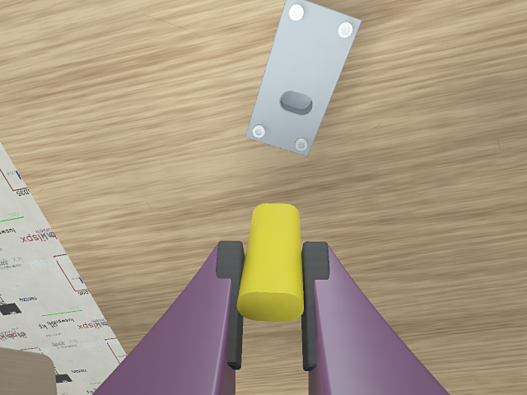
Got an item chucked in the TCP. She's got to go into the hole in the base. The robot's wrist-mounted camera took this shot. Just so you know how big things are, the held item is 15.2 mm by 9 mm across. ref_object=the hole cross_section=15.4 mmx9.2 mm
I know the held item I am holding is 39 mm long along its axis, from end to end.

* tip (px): (276, 215)
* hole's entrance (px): (296, 103)
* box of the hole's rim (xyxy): [280, 91, 312, 115]
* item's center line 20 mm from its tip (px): (273, 254)
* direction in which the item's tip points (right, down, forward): [0.06, -0.48, 0.87]
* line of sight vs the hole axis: 14°

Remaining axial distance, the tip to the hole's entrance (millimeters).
Unclear when looking along the axis: roughly 67 to 85 mm. A look from the side would settle it.
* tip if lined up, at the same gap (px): (305, 162)
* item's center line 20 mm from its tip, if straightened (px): (275, 254)
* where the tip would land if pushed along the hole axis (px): (277, 141)

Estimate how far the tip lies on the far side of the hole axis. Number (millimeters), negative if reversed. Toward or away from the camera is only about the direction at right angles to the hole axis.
18.0

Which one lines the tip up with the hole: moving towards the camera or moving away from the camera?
towards

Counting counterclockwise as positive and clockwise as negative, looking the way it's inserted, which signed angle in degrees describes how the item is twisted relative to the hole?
18°

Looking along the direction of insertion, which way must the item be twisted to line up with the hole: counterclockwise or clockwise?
clockwise
